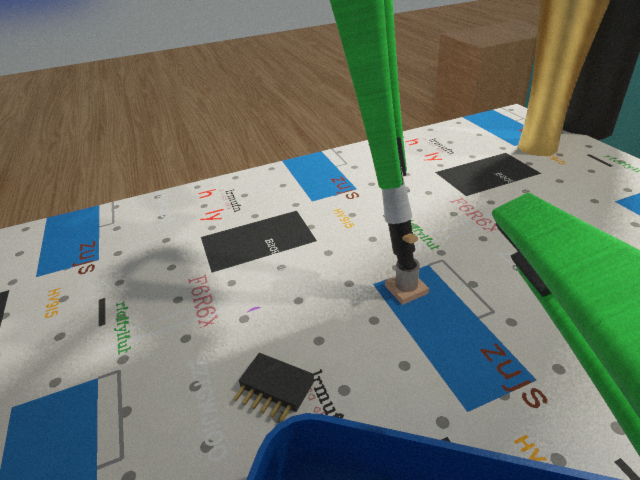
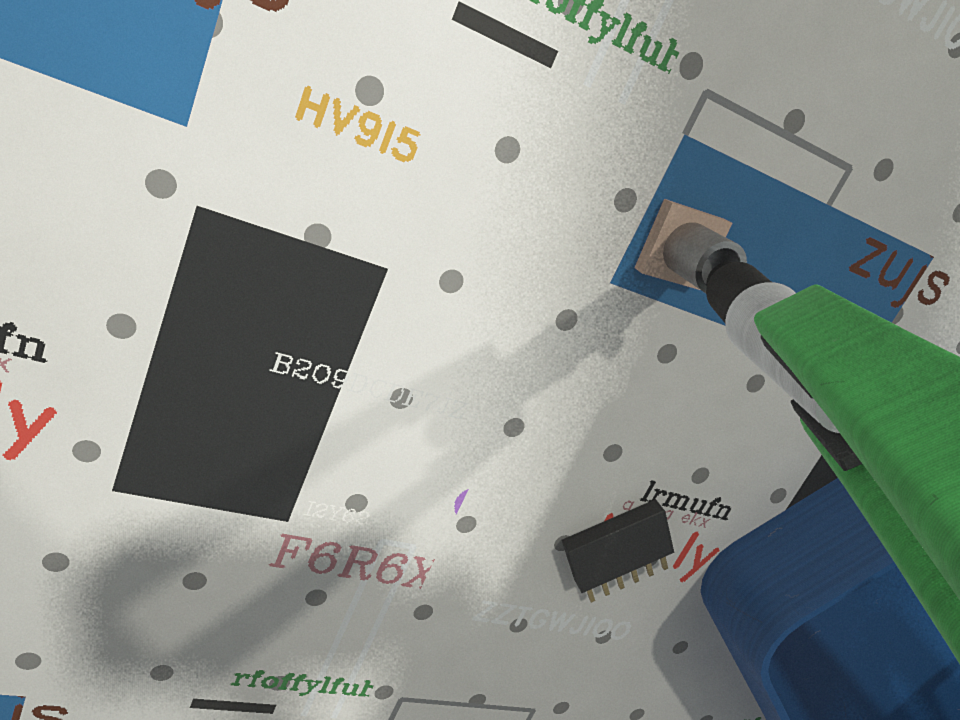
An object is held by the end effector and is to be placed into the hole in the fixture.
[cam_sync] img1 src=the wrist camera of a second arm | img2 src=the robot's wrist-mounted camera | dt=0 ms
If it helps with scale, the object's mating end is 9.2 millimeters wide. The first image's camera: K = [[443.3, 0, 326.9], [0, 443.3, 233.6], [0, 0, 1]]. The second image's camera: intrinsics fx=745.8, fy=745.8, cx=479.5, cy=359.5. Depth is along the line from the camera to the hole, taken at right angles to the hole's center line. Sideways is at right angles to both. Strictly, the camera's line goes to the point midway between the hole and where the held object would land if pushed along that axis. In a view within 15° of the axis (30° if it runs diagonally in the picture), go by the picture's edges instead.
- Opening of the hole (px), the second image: (721, 268)
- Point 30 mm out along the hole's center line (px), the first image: (410, 221)
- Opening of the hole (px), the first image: (407, 264)
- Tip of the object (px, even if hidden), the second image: (726, 280)
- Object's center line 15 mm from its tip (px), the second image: (746, 301)
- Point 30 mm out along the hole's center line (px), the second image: (803, 318)
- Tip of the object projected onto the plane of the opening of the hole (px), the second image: (718, 276)
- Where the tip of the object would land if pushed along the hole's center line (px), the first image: (405, 265)
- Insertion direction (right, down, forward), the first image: [0.06, 0.80, 0.60]
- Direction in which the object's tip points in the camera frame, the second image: [0.02, -0.38, 0.92]
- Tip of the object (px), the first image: (405, 261)
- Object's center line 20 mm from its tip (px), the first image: (400, 228)
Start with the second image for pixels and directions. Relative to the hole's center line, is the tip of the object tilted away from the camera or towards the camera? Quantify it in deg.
Away, 16°
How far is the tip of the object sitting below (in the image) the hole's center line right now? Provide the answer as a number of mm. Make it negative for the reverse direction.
2
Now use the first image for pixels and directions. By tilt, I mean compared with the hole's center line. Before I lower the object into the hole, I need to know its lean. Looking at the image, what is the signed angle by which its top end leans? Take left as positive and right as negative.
11°
